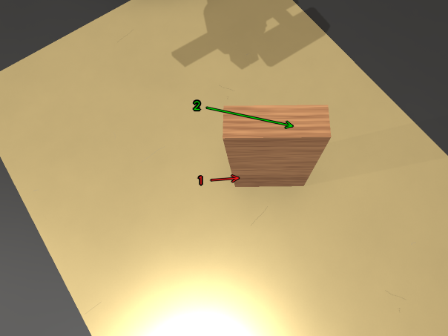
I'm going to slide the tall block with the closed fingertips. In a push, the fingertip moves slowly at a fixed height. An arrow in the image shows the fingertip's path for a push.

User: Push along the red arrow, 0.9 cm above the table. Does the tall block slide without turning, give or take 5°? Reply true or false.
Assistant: true

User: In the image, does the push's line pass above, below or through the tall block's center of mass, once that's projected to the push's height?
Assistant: Through it

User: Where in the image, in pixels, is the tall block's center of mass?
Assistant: (272, 154)

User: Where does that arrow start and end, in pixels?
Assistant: From (211, 180) to (238, 178)
